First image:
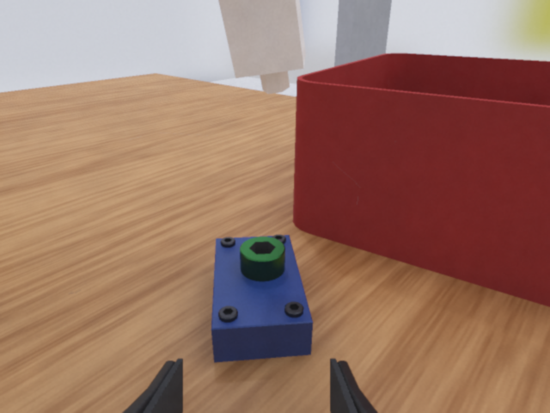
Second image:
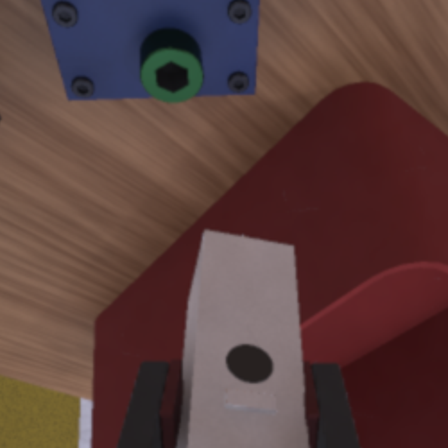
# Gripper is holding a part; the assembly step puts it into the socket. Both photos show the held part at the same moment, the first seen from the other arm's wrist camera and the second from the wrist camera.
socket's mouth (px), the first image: (262, 247)
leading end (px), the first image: (276, 89)
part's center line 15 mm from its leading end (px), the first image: (268, 45)
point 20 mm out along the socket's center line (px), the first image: (261, 200)
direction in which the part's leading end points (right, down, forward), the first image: [0.17, 0.82, 0.55]
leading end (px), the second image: (239, 250)
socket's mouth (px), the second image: (172, 77)
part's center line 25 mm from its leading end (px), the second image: (237, 328)
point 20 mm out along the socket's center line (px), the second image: (175, 126)
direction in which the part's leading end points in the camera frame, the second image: [-0.02, -0.74, 0.67]
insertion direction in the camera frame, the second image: [-0.12, -0.85, 0.52]
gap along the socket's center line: 57.0 mm
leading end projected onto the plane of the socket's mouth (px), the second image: (219, 95)
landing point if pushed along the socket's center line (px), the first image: (275, 230)

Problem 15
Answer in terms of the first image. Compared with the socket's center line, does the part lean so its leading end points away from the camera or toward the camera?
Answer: away

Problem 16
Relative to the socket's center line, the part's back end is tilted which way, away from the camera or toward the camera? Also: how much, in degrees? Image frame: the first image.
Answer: 7 degrees toward

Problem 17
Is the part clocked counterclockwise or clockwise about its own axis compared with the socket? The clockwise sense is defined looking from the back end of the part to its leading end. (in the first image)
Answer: clockwise

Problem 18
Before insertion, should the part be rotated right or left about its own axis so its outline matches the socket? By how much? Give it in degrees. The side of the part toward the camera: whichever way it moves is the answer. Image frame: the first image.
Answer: 12 degrees right

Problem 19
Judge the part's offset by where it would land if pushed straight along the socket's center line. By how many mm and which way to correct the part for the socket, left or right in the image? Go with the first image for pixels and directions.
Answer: 5.2 mm left

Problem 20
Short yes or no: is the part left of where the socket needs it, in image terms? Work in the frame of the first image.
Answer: No

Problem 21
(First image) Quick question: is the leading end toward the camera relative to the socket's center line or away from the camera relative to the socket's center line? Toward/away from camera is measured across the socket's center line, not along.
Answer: away

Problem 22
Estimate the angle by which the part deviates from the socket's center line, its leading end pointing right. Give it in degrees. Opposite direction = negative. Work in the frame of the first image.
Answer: 10

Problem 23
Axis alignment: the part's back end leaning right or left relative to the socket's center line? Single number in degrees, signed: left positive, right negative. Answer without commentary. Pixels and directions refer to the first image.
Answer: 10

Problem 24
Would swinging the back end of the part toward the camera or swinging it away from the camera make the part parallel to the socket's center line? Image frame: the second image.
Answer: away
